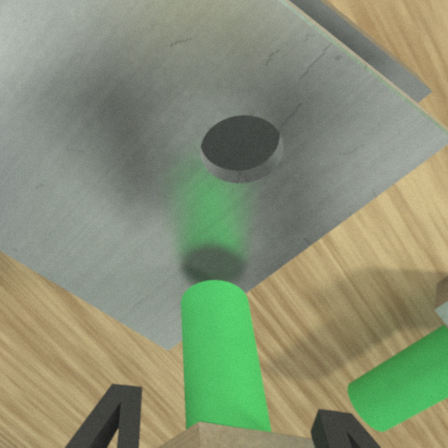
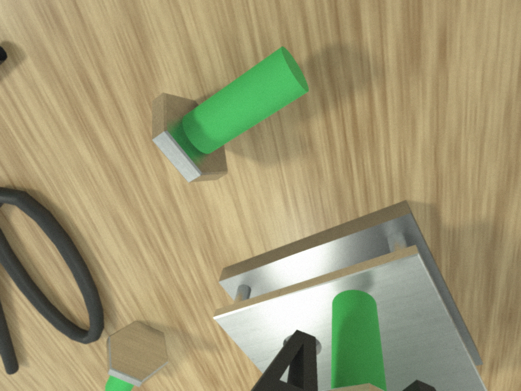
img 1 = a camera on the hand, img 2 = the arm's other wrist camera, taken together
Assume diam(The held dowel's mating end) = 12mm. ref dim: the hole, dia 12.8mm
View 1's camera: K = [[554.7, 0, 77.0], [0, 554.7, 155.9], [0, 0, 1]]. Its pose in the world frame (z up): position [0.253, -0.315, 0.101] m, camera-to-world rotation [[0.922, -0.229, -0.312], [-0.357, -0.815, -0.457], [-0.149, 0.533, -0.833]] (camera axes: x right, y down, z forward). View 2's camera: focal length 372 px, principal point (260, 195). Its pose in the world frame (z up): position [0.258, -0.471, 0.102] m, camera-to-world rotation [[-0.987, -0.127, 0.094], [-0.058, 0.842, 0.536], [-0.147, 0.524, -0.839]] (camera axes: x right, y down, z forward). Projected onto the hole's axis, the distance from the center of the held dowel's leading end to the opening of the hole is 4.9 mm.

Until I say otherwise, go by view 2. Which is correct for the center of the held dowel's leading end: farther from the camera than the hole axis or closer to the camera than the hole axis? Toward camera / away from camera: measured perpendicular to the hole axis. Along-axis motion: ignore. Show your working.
View 2: tip at (354, 305), hole at (302, 346)
View 1: tip at (214, 304), hole at (241, 150)
Let g be the gap along the axis, d the offset away from view 2's camera, and s the offset to the right in view 2
s ≈ 15.3 mm
In view 2 it looks -11.9 mm out along the axis: 0.81 g + 0.59 d - 0.04 s = -11.9
In view 1 it looks 26.6 mm out along the axis: 0.53 g - 0.83 d + 0.18 s = 26.6
Solving: g = 4.8 mm, d = -25.7 mm
So: closer
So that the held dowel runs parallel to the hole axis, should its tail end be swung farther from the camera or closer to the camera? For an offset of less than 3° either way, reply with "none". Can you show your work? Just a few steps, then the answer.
If it were straight, the held dowel would be seen about 48° from end-on
It's seen about 47° from end-on
Its tail end leans 48 - 47 = 1° closer to the camera, so its tip points farther from the camera
So: none
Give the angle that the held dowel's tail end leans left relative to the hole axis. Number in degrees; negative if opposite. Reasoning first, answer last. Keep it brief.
Tip at (354, 305)
20 mm back along its center line: (357, 371)
If it were straight, that would be at (359, 372)
The difference has a component of 2.1 px left
At about 4.48 px/mm, that's 2.1 / 4.48 = 0.5 mm
Its tail end leans asin(0.5 / 20) = 1° that way, so its tip points right
So: 1
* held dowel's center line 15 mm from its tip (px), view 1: (222, 375)
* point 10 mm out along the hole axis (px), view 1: (248, 186)
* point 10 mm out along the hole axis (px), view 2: (300, 374)
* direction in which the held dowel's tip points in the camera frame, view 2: [0.17, -0.52, 0.84]
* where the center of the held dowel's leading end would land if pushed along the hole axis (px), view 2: (352, 292)
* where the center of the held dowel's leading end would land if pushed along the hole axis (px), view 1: (212, 284)
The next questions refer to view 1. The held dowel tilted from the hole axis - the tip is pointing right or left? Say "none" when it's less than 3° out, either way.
none
